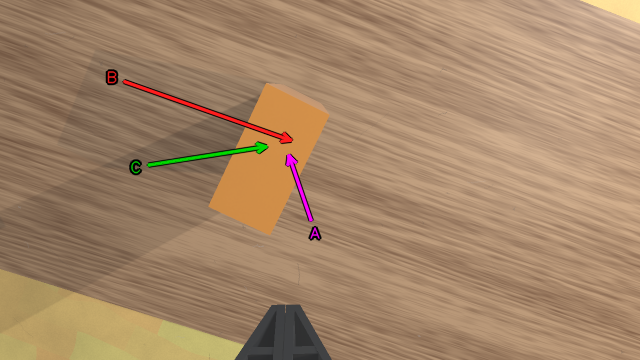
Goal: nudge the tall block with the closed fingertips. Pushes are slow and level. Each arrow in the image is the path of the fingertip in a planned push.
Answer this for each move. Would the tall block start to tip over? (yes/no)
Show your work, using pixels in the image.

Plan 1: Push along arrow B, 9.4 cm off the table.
Center of mass: (278, 142)
Path: (124, 81) to (290, 140)
The push is 9.4 cm up, and the edge of the base is 1.2 cm past the center of mass.
Tipping takes table friction over about 0.1, and most tables have more.
Answer: yes
